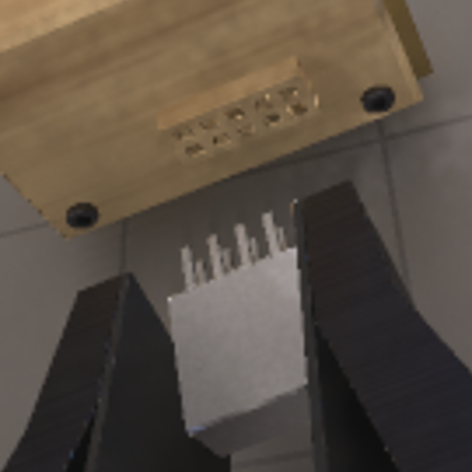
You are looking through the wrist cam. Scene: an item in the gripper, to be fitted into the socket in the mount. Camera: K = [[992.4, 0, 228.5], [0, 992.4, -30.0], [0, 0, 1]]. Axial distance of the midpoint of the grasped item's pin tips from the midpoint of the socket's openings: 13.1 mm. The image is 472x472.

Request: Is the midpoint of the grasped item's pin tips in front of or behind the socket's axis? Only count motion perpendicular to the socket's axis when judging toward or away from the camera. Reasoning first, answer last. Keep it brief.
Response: Leading end at (246, 234), socket at (241, 122)
Gap along the axis ≈ 13.1 mm
Pushed straight in, it lands at (228, 147)
Its miss has a component of 21.4 px away from the viewer
Scale that way ≈ 5.09 px/mm
Offset = 21.4 / 5.09 = 4.2 mm
Answer: behind
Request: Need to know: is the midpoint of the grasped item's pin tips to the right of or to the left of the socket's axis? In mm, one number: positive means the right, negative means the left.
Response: -2.3
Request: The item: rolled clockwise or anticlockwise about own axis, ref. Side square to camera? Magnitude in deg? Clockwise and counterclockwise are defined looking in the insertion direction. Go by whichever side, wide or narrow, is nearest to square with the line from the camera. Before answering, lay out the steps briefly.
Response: Across its leading end, its midline runs from (189, 258) to (305, 210)
Square to the camera, that would run from (183, 248) to (309, 220)
So it's rolled about 17° anticlockwise
Answer: anticlockwise, 17°
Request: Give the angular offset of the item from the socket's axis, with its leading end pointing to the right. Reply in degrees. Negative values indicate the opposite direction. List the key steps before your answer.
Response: Leading end at (246, 234)
20 mm back along its center line: (282, 399)
If it were straight, that would be at (282, 399)
The difference has a component of 0.0 px to the left
At about 9.83 px/mm, that's 0.0 / 9.83 = 0.0 mm
Its back end leans asin(0.0 / 20) = 0° that way
Answer: 0
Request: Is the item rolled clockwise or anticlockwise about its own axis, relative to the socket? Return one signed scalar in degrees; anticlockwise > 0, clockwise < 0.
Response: 2
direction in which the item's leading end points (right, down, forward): [-0.17, -0.64, 0.75]
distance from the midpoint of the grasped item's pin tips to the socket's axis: 4.8 mm
